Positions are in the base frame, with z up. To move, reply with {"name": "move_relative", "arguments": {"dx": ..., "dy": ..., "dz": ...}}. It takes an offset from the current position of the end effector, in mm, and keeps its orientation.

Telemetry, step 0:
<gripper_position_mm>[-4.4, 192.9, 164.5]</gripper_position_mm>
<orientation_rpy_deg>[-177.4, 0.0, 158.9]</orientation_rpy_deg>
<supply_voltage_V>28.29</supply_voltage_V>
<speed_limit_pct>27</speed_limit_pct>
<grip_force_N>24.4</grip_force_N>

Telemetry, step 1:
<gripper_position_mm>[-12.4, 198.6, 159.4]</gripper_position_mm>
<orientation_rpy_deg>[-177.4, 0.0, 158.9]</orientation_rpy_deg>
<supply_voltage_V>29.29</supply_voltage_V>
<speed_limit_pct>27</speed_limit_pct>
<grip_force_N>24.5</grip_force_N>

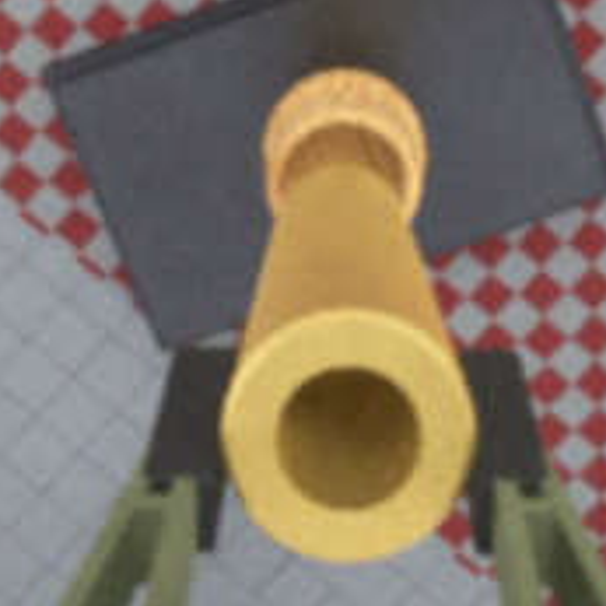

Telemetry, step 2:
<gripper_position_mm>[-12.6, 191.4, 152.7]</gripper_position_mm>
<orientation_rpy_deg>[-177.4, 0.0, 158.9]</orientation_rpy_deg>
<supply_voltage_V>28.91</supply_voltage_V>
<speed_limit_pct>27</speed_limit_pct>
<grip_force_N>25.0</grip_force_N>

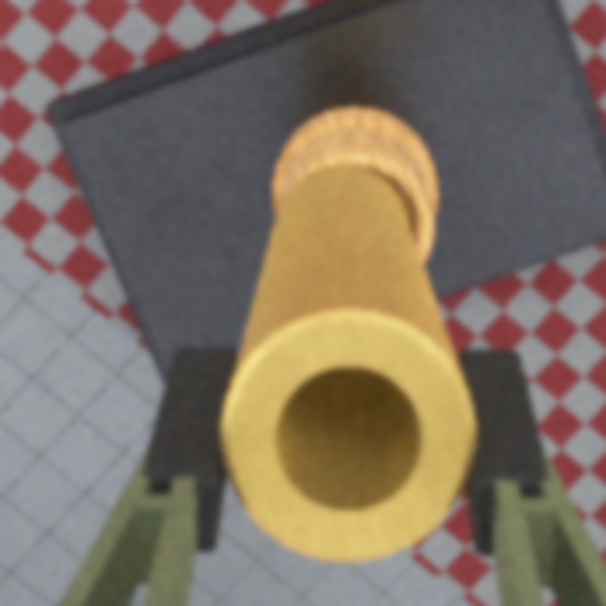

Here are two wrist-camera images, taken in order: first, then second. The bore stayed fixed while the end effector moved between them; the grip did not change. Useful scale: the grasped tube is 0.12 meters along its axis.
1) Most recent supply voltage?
28.91 V
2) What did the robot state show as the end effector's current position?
[-12.6, 191.4, 152.7]
